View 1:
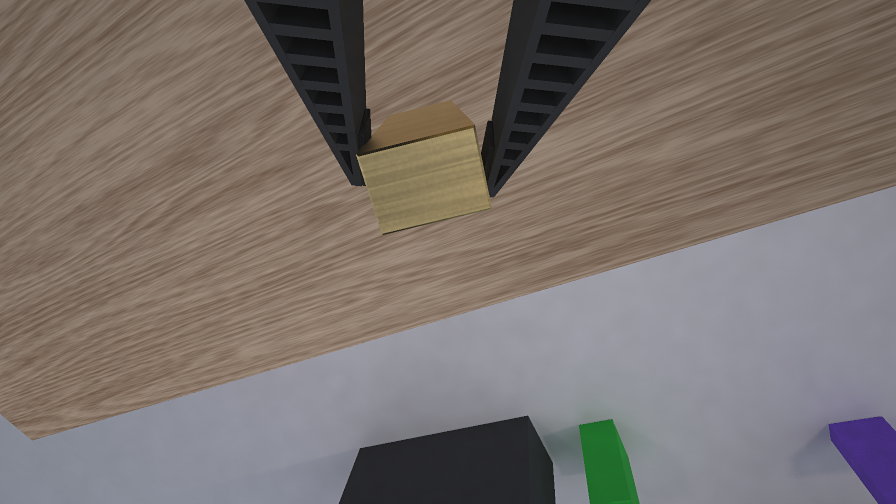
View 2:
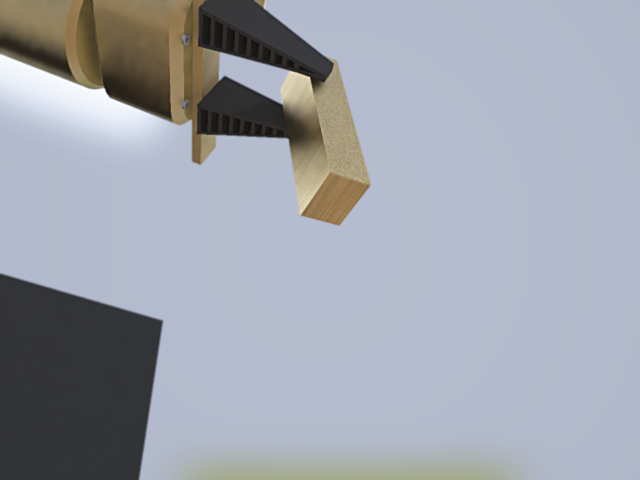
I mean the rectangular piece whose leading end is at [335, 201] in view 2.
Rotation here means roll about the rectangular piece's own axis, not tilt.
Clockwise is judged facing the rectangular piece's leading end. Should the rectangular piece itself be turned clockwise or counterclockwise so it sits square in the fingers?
counterclockwise
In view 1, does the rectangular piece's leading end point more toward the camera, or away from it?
away
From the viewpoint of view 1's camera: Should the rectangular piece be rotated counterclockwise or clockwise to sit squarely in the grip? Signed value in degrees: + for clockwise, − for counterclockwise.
19
